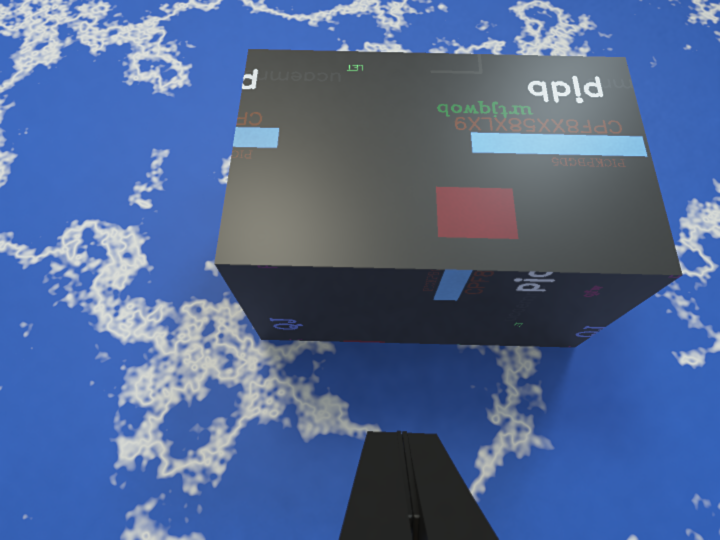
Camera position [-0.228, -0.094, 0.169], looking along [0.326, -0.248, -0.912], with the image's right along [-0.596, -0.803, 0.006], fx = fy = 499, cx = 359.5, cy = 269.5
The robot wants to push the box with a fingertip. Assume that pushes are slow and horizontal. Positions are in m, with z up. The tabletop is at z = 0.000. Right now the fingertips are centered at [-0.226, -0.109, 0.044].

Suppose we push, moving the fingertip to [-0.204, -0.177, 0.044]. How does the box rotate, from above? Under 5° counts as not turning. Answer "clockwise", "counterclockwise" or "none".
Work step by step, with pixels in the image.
The push goes from [400, 446] to [540, 230].
In the image, it goes mostly up.
The center of mass is at [426, 211]. Projected to the push's height, it's at [431, 189].
The push's line passes right of the center of mass.
Pushing up, right of the center of mass, turns it counterclockwise.
Answer: counterclockwise

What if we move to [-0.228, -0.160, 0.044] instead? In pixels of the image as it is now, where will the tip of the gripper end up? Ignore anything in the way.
[559, 327]

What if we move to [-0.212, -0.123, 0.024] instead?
[404, 380]

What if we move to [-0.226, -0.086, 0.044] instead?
[320, 511]

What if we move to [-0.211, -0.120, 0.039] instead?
[396, 372]

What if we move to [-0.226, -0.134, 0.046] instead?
[482, 381]

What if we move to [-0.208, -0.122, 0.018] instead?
[391, 376]
